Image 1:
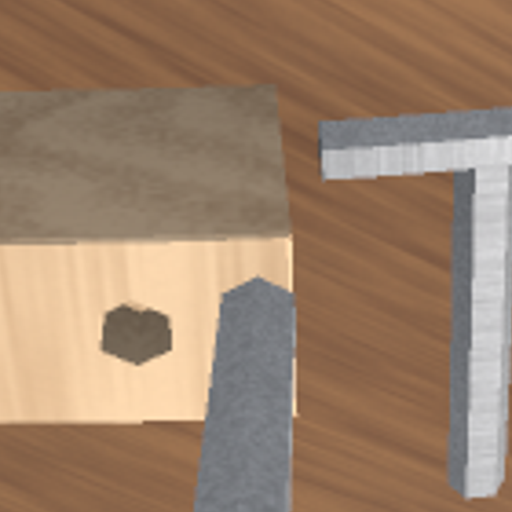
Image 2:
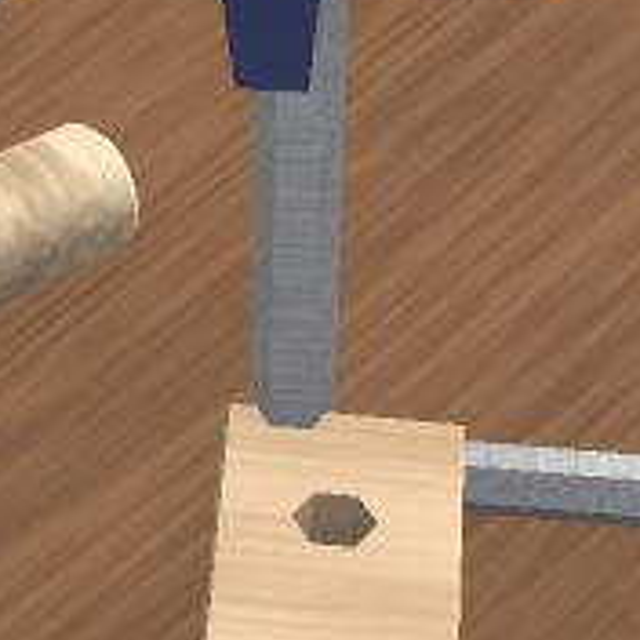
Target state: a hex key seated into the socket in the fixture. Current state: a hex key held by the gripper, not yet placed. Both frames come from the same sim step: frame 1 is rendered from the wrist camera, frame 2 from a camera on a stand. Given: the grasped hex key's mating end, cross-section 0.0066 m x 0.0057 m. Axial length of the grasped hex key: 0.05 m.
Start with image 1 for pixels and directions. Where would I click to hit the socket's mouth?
[134, 333]
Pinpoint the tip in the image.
[259, 308]
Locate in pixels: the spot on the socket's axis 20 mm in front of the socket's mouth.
[124, 498]
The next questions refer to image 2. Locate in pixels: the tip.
[293, 406]
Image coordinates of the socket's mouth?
[334, 519]
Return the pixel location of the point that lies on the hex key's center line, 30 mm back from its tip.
[299, 122]
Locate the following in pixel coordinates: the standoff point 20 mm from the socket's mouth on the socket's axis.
[358, 324]
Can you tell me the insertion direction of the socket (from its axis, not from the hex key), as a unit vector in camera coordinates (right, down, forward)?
[-0.02, 0.73, 0.68]
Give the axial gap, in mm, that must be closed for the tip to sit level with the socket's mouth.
2.5 mm
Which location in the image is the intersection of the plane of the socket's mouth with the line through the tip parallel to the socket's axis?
[290, 429]
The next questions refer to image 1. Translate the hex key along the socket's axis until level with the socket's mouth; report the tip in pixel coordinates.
[258, 290]
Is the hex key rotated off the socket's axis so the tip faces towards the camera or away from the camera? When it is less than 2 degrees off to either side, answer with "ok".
away
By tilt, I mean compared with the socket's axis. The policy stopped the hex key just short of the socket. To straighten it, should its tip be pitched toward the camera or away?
Its tip should be pitched toward the camera.
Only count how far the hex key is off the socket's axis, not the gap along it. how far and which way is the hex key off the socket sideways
10.0 mm right
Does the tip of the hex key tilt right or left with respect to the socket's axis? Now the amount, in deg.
right, 5 degrees
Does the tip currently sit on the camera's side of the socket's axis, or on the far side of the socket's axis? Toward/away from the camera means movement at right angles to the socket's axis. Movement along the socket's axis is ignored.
camera's side
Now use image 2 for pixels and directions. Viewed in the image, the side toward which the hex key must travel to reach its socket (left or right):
Right
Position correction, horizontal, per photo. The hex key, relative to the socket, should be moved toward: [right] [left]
Right
